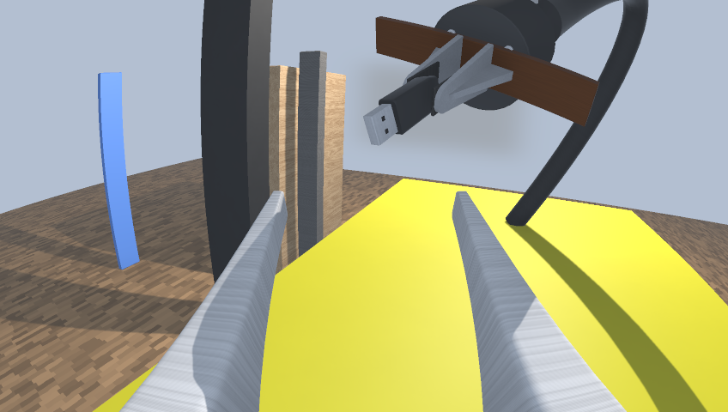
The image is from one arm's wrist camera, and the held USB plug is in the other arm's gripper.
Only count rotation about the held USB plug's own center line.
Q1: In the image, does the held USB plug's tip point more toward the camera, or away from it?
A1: Toward
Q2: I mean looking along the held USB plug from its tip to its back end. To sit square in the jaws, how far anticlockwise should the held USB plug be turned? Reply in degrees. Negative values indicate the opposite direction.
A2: -18
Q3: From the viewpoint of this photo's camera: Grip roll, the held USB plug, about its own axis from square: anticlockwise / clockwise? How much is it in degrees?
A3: Anticlockwise, 18°
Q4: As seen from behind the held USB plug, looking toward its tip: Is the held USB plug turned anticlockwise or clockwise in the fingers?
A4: Clockwise
